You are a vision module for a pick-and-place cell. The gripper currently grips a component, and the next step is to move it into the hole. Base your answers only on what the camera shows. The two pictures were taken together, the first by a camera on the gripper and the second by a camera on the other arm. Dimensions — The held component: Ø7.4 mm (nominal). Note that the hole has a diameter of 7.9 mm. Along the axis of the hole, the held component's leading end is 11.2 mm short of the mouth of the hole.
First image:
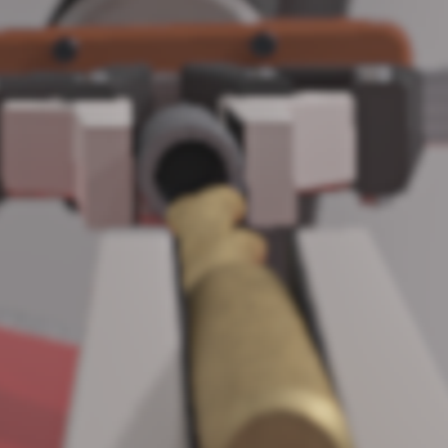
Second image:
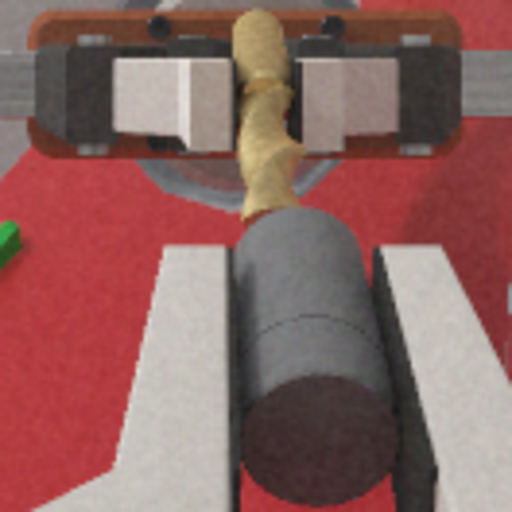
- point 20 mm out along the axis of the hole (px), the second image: (285, 163)
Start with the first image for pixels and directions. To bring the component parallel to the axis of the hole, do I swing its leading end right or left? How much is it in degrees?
0°
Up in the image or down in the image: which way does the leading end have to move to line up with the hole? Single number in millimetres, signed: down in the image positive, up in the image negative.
-2
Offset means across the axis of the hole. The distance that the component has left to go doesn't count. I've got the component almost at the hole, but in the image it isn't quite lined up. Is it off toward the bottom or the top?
bottom
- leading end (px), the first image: (206, 212)
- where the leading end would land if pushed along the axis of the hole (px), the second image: (287, 285)
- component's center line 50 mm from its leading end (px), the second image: (261, 64)
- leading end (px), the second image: (281, 224)
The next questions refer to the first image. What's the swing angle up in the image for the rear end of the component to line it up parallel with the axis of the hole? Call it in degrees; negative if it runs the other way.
3
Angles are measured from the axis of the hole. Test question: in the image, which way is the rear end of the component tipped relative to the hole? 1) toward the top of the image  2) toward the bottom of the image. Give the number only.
2
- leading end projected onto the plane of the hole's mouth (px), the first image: (200, 197)
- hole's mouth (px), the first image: (191, 176)
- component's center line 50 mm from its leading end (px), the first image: (254, 375)
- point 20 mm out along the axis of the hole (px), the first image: (201, 202)
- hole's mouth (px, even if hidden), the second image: (297, 263)
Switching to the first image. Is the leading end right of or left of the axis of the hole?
right
